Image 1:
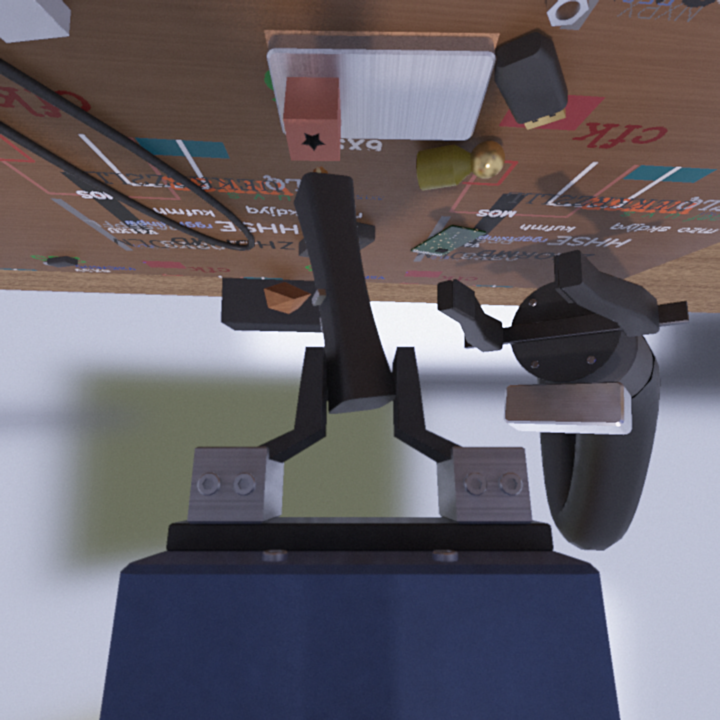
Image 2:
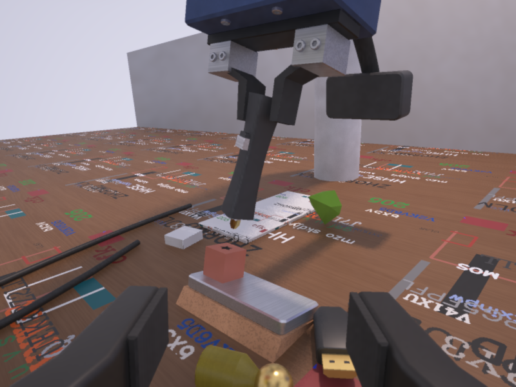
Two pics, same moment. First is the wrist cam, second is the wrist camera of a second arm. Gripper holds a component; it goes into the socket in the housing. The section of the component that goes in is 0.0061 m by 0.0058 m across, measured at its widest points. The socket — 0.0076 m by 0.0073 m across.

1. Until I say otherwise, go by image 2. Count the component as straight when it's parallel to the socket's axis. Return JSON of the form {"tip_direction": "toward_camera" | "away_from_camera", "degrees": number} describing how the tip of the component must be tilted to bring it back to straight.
{"tip_direction": "toward_camera", "degrees": 9}
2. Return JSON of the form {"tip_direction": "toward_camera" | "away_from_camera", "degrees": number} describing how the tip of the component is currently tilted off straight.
{"tip_direction": "away_from_camera", "degrees": 9}
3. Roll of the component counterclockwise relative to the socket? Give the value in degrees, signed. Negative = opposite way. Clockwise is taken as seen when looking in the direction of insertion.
-21
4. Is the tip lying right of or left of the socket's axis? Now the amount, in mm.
3.0 mm right
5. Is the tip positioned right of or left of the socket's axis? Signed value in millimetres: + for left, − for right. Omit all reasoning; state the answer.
-3.0
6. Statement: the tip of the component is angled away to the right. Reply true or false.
false
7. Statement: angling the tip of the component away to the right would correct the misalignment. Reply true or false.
true
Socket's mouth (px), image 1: [312, 141]
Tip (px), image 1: [318, 168]
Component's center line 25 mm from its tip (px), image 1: [330, 234]
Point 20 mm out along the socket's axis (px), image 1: [309, 190]
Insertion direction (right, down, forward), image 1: [0.02, -0.95, 0.30]
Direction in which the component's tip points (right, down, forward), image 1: [-0.18, -0.94, 0.28]
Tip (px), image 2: [233, 228]
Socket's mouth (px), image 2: [226, 248]
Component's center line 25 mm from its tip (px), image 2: [243, 189]
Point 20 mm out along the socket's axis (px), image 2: [229, 215]
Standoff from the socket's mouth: 12.7 mm
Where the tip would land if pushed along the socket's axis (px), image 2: [231, 248]
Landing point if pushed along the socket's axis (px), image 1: [320, 137]
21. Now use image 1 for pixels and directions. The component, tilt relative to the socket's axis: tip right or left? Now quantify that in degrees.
12 degrees left
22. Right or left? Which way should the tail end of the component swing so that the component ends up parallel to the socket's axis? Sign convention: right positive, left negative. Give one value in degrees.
-12
